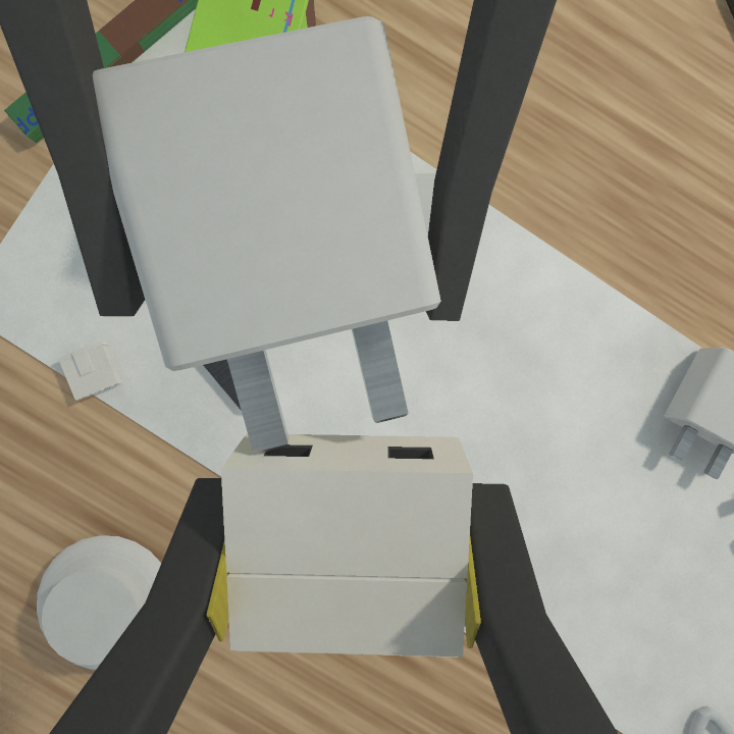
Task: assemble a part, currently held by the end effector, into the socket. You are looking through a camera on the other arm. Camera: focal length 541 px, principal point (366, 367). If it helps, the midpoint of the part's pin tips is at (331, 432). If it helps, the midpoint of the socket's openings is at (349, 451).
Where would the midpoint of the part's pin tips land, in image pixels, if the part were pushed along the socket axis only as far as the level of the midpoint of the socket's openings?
(331, 450)
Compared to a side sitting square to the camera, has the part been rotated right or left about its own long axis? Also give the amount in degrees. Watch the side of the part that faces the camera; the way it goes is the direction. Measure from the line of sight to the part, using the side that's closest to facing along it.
Left, 1 degree
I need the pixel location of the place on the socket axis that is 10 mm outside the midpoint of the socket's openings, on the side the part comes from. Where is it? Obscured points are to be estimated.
(349, 398)
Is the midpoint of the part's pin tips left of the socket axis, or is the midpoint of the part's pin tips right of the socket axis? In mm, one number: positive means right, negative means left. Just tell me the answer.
-3.2
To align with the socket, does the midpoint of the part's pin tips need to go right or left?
Right
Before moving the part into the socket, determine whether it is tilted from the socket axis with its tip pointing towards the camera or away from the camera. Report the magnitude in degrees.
Towards, 3 degrees
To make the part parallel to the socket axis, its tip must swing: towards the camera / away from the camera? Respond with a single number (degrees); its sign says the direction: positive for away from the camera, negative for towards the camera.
+3
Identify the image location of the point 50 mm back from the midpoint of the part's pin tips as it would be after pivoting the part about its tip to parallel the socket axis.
(330, 137)
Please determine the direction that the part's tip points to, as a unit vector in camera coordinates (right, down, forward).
[0.22, 0.96, 0.16]
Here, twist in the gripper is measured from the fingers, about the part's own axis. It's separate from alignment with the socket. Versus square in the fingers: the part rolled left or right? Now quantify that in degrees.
Left, 1 degree
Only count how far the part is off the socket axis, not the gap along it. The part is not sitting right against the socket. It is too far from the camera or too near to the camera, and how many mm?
Too far from the camera, by 0.8 mm.
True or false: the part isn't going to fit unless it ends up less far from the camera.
True
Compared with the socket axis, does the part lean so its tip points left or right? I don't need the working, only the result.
Right
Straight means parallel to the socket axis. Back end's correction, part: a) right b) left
a
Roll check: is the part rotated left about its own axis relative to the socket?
No
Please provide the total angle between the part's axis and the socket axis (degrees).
14 degrees
